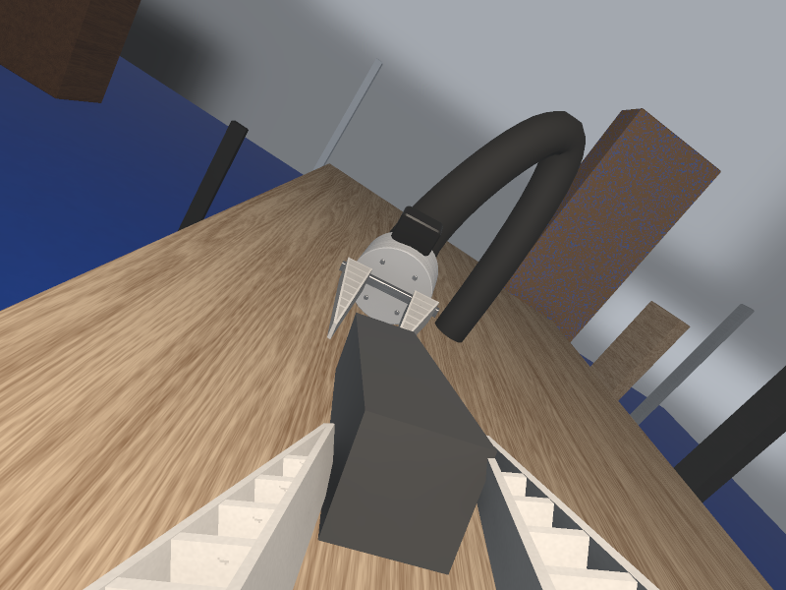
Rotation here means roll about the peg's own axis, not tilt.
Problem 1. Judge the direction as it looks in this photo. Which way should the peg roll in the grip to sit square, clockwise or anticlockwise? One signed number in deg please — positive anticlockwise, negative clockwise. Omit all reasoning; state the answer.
17
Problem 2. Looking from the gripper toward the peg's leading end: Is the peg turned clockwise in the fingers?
Yes
